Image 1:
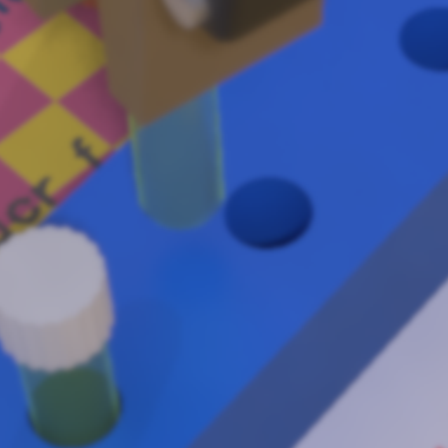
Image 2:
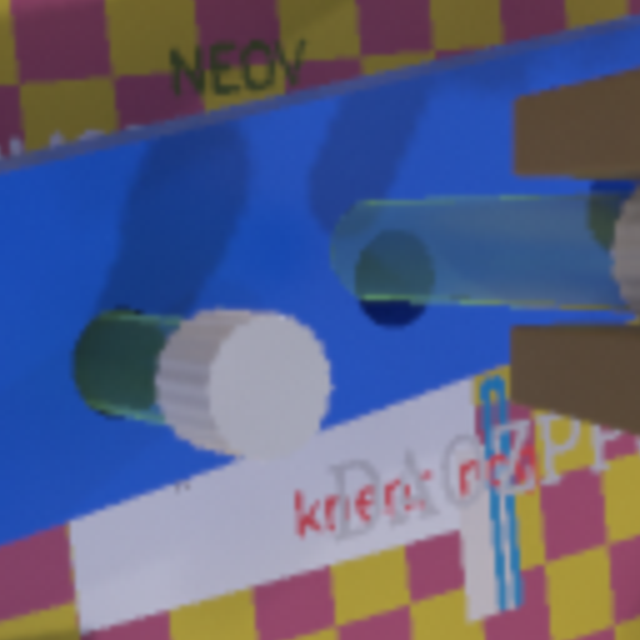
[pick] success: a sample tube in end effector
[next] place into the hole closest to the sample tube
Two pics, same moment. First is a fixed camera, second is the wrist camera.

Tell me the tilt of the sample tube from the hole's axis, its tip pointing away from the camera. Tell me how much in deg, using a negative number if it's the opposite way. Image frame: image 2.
-2
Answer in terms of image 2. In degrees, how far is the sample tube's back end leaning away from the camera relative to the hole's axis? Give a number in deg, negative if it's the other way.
2
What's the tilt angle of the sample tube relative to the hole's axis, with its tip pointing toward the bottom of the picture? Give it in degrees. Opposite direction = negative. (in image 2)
1
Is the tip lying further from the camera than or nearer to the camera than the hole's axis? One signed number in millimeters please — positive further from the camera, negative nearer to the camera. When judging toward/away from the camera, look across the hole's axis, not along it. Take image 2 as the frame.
-9.4
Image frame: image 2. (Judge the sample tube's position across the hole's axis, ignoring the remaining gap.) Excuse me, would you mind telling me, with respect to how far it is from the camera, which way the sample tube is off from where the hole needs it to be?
Too near the camera
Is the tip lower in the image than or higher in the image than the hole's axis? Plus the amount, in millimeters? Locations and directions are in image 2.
2.8 mm higher
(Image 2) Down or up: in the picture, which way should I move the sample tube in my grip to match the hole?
down
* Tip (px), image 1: [181, 198]
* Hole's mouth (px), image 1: [268, 212]
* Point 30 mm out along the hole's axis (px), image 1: [255, 42]
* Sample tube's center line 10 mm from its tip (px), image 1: [176, 141]
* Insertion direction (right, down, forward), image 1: [0.02, 0.58, 0.81]
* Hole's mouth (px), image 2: [395, 278]
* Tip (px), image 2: [365, 249]
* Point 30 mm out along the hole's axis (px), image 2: [605, 289]
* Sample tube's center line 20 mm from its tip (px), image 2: [510, 251]
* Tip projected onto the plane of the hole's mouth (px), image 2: [321, 248]
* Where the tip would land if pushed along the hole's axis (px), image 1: [186, 237]
